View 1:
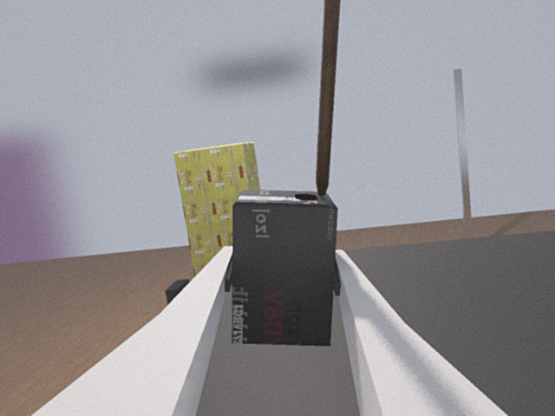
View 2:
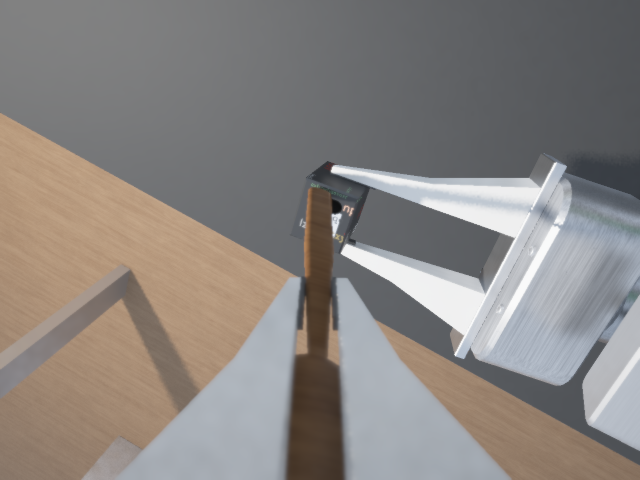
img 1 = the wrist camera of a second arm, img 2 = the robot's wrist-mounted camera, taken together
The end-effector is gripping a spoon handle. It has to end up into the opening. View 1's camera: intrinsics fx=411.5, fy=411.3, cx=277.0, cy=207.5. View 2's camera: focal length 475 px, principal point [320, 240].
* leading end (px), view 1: [321, 191]
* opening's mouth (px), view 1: [306, 197]
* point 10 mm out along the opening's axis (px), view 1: [307, 166]
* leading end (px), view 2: [319, 190]
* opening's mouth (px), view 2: [327, 204]
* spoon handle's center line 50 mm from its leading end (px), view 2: [319, 234]
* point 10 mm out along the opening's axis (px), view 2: [322, 210]
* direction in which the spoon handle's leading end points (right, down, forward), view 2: [0.00, -0.43, 0.90]
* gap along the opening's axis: 1.0 mm
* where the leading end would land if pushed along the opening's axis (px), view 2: [320, 190]
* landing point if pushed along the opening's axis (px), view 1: [321, 194]
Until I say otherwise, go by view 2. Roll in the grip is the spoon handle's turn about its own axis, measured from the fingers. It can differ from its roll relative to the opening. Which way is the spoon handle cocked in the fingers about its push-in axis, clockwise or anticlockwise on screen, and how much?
clockwise, 18°
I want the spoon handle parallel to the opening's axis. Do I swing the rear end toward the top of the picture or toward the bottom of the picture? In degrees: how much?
up, 5°
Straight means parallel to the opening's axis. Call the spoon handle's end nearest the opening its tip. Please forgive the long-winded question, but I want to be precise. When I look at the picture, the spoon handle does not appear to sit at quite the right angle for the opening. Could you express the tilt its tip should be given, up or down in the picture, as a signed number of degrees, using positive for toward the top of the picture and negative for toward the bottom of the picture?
-5°
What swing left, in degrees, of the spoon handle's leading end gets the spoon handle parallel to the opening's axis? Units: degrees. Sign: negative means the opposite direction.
-14
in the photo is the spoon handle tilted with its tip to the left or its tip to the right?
left
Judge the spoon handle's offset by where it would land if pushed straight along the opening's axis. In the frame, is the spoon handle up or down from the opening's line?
It's up from the line in the frame.
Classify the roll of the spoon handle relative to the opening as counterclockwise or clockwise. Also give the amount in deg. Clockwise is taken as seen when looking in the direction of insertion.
clockwise, 3°
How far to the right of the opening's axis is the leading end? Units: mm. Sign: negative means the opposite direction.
-3.8
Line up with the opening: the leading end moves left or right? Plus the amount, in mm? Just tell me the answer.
right, 3.8 mm
